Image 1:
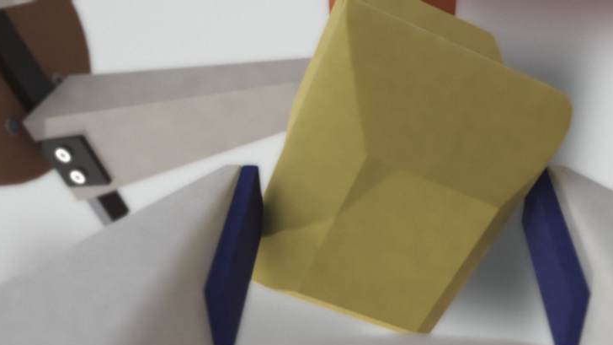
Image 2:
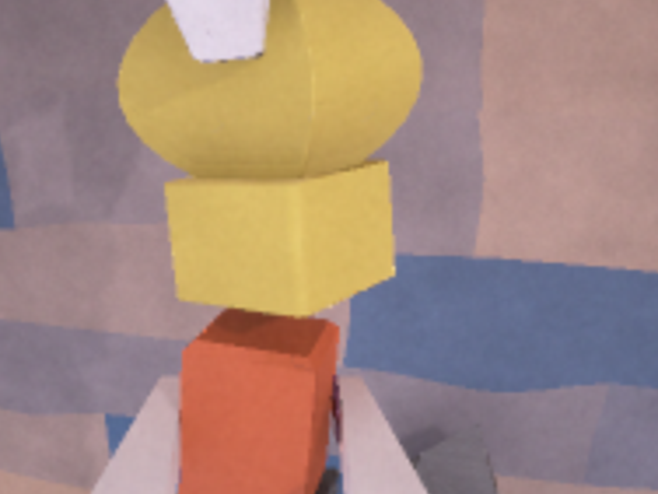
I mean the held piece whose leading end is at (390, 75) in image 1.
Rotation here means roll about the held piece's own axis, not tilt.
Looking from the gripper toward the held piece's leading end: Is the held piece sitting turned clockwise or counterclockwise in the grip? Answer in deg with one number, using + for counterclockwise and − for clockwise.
-24
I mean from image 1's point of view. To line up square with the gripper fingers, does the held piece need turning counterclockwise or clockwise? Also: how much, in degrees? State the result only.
Counterclockwise, 24 deg
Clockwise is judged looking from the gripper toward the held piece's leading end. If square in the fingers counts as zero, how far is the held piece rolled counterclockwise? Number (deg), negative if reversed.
-24
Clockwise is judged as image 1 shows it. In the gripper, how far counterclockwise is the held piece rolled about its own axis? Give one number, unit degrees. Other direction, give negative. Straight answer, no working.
-24
